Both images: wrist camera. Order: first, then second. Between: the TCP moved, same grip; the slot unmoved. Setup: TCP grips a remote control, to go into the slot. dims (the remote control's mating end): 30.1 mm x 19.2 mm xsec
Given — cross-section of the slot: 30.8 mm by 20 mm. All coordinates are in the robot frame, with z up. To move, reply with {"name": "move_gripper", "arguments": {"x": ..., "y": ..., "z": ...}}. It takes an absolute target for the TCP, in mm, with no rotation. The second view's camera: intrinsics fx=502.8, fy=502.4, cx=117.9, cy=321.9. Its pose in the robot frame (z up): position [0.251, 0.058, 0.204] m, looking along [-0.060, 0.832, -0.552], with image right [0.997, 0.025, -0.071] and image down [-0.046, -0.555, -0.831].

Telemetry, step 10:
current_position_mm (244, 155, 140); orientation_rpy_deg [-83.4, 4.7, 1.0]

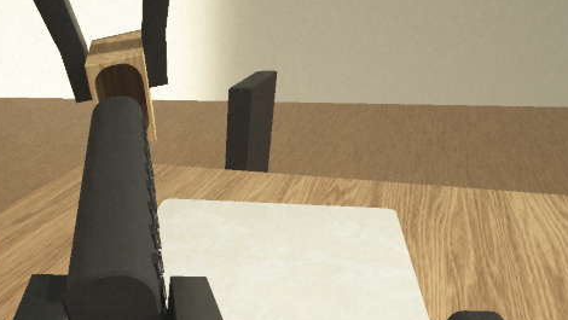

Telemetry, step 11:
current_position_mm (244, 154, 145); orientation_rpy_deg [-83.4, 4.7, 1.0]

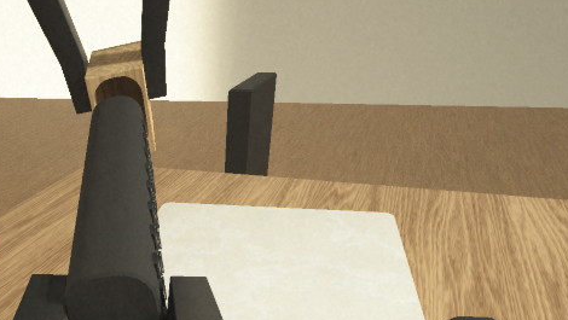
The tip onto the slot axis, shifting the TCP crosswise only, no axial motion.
{"name": "move_gripper", "arguments": {"x": 244, "y": 154, "z": 145}}
